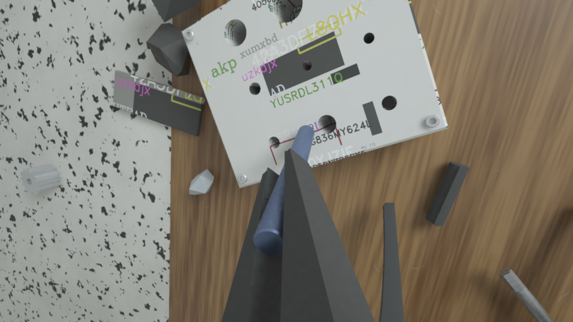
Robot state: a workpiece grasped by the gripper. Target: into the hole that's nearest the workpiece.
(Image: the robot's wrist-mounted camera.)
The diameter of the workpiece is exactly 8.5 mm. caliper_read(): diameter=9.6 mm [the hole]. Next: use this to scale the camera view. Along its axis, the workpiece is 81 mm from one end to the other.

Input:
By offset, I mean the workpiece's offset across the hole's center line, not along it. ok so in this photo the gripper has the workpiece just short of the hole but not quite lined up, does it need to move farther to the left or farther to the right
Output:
farther to the right

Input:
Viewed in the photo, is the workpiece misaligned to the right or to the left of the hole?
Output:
Left

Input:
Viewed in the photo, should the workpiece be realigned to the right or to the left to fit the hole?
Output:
Right

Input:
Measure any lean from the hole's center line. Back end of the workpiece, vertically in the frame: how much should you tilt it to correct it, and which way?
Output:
13°, up

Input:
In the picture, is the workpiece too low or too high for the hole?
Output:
It's too low in the picture.

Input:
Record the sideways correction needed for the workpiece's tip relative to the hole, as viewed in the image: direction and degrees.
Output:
Right, 8°
